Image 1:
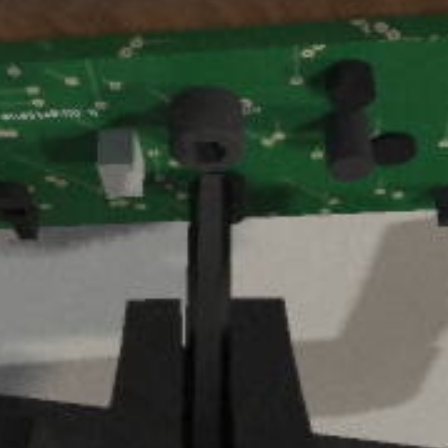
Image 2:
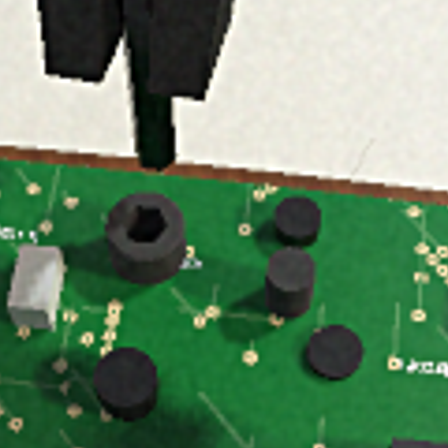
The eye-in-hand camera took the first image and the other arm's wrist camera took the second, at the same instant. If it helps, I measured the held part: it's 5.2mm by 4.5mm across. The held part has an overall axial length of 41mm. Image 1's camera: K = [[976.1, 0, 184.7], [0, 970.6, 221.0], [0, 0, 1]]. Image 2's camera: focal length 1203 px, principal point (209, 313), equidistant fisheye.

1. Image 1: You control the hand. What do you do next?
Tilt the held part's back end 3.5° farther from the camera, pivoting on its tip. Twist it 4.9° counterclockwise, as seen from its back end. Shift the held part 0.0006 m left and 0.0053 m farther from the camera. Then slide it straight in.
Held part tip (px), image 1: (210, 182)
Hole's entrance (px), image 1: (206, 152)
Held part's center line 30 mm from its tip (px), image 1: (207, 412)
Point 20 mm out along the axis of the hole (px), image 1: (206, 289)
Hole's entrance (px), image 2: (144, 224)
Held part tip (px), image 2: (155, 156)
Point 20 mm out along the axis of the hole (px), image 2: (133, 137)
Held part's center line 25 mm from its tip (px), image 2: (143, 18)
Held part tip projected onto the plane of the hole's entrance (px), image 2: (159, 189)
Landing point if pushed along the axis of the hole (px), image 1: (210, 129)
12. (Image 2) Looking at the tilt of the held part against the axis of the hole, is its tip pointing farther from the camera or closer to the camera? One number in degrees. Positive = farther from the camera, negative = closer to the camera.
-3.6
